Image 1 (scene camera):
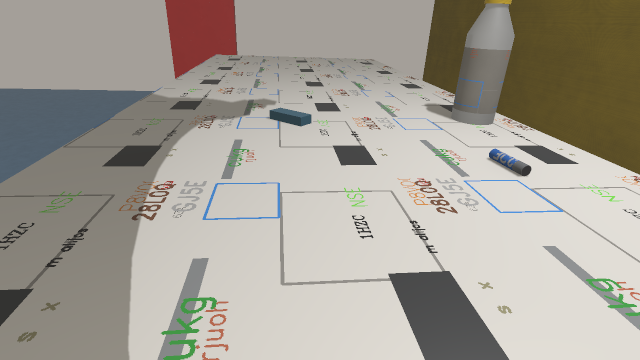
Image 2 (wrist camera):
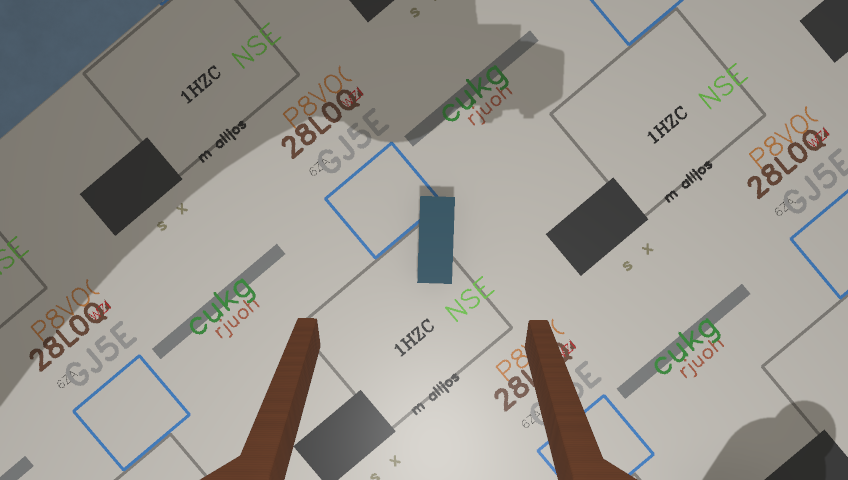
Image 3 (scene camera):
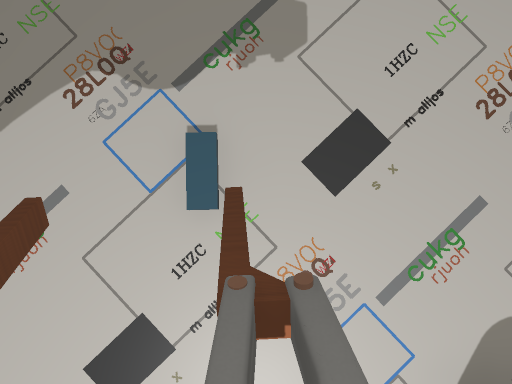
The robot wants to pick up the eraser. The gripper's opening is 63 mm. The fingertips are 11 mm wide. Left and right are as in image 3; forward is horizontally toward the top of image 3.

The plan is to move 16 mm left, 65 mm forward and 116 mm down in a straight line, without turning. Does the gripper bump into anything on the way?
No.
